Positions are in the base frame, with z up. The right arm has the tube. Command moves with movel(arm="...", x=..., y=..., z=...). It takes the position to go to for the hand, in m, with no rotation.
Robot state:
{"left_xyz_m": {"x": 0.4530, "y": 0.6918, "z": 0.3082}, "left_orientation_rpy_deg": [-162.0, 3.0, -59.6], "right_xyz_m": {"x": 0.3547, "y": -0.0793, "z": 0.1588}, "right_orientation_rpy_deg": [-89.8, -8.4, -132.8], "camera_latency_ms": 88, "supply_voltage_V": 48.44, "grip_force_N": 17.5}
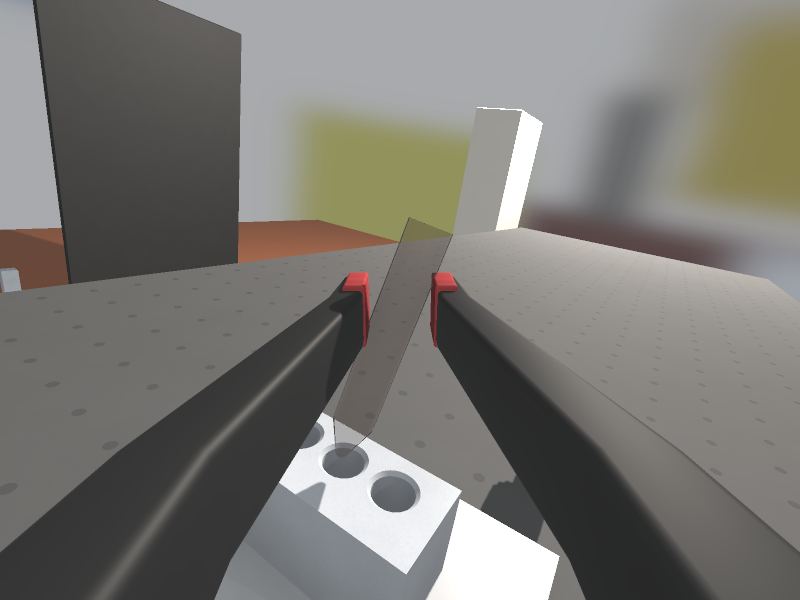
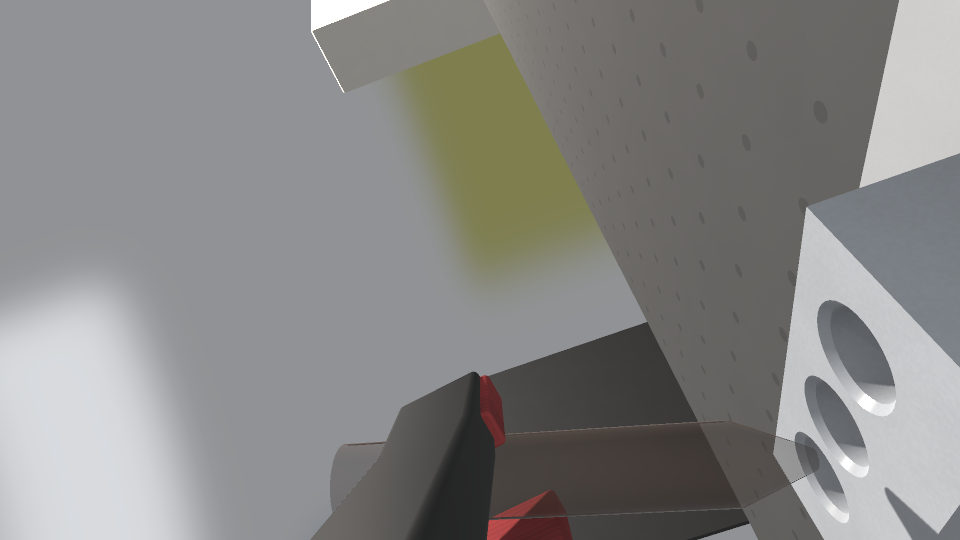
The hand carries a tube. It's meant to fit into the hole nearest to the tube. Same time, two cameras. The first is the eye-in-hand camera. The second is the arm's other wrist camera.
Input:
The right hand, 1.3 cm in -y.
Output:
movel(arm="right", x=0.3547, y=-0.0923, z=0.1588)
